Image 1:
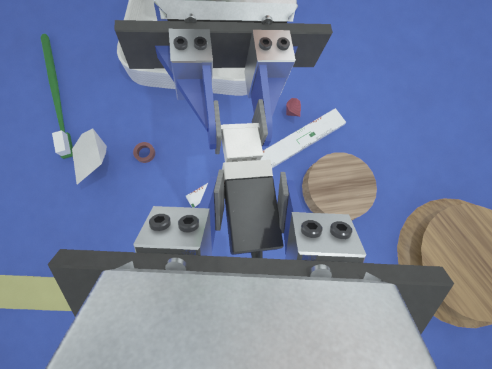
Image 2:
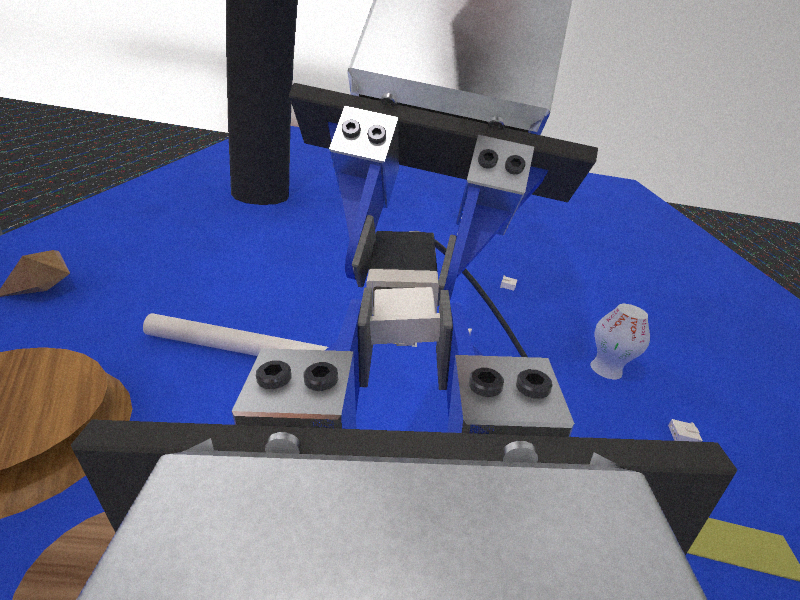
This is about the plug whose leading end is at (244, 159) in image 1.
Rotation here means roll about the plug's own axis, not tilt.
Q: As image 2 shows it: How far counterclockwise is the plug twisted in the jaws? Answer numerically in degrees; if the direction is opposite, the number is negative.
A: +3.6
